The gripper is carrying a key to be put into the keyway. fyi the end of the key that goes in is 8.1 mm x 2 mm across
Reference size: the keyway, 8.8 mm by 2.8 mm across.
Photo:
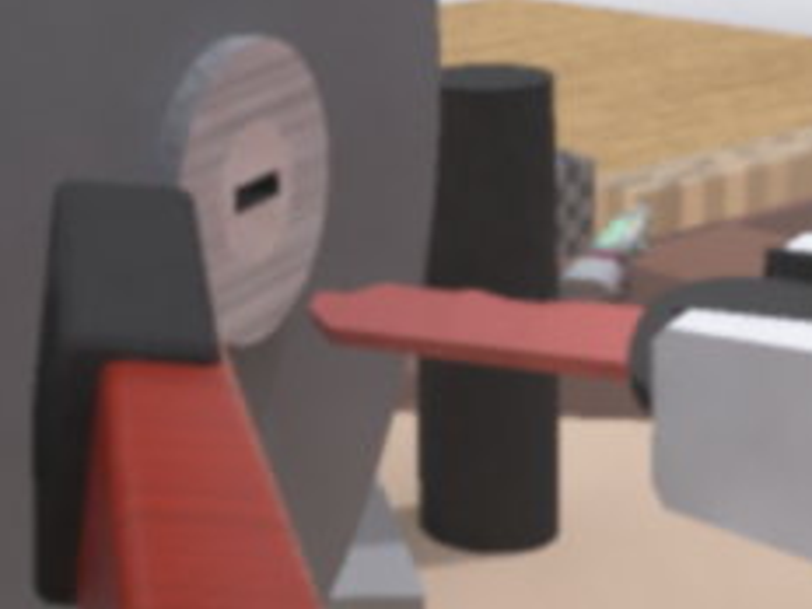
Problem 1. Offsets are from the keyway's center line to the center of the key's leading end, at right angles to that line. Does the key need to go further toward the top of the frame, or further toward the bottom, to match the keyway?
Further toward the top
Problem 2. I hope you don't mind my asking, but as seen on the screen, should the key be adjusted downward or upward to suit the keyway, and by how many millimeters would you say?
Upward, 10 mm
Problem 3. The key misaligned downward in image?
Yes
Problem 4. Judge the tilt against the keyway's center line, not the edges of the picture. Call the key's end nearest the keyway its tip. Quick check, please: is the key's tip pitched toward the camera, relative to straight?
Yes
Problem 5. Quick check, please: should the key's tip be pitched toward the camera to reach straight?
No
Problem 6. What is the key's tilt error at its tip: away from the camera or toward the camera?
The tip is off by 5° toward the camera.
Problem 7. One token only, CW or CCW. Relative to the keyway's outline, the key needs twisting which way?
CW
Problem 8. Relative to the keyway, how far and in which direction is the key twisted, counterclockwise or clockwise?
It's twisted 18° counterclockwise.
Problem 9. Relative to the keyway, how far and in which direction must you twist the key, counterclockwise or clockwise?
Twist it 18° clockwise.
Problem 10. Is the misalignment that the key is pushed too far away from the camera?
Yes
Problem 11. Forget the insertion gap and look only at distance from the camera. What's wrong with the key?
Too far from the camera.
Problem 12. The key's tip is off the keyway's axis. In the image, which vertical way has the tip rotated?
Down
